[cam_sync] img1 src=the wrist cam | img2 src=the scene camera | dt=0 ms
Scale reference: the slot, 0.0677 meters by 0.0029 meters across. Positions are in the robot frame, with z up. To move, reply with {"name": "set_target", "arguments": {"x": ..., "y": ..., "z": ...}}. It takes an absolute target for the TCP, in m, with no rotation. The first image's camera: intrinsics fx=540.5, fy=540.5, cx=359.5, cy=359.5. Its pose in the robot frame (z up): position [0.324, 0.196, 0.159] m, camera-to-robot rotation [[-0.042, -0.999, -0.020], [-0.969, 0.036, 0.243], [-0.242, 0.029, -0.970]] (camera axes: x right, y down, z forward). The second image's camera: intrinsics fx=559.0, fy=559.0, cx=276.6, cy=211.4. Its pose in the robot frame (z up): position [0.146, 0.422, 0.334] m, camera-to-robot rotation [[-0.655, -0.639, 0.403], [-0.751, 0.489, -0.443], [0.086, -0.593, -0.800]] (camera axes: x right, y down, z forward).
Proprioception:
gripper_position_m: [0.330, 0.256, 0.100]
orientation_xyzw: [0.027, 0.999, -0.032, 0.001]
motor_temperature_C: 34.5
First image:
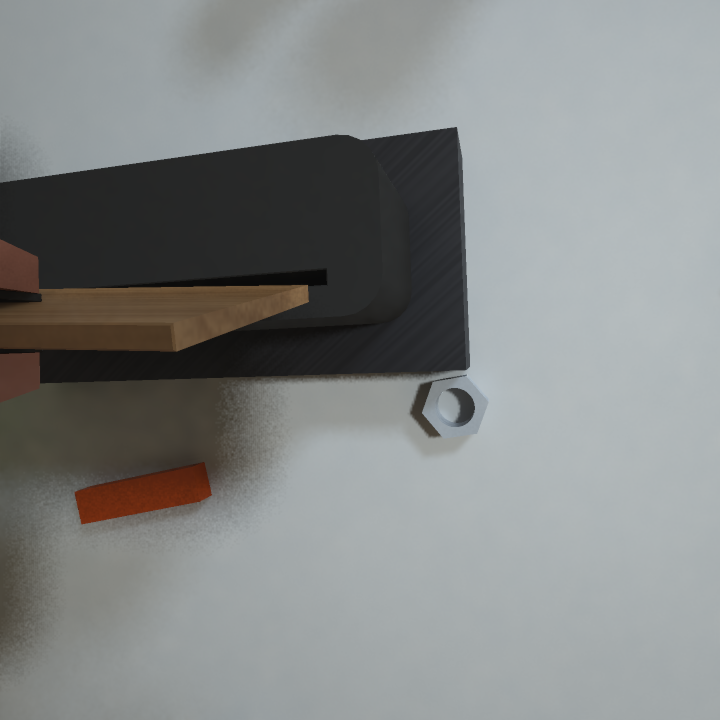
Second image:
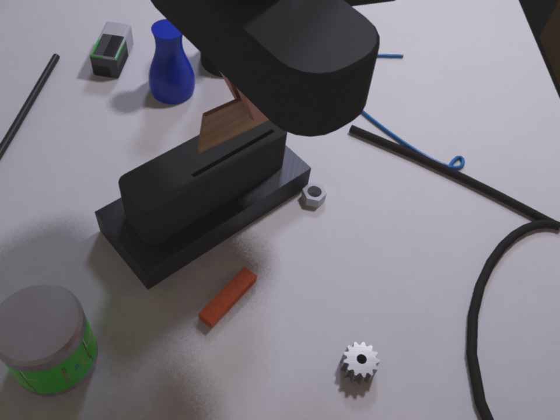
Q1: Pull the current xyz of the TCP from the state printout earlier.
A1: [0.330, 0.256, 0.100]

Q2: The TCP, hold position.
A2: {"name": "set_target", "arguments": {"x": 0.330, "y": 0.256, "z": 0.100}}

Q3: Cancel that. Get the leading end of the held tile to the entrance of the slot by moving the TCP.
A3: {"name": "set_target", "arguments": {"x": 0.333, "y": 0.260, "z": 0.079}}
